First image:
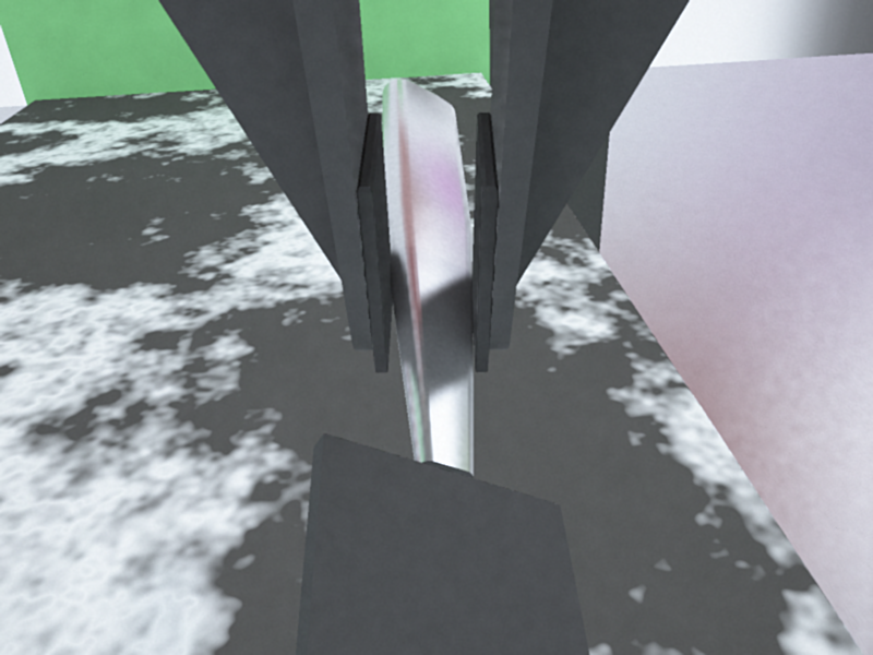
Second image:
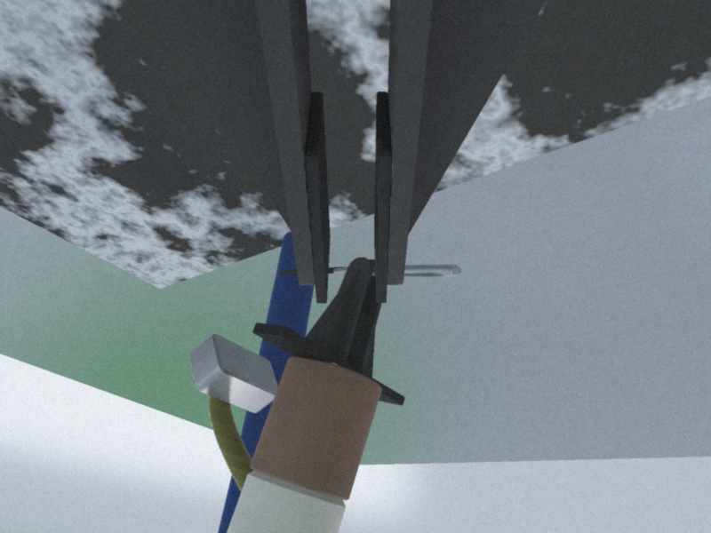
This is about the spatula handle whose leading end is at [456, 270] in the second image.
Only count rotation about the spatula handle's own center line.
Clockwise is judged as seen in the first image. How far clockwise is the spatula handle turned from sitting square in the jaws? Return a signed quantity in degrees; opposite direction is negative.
+31
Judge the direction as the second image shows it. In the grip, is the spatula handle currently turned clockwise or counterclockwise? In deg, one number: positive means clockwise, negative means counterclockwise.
-31
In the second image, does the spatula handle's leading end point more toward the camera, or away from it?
toward
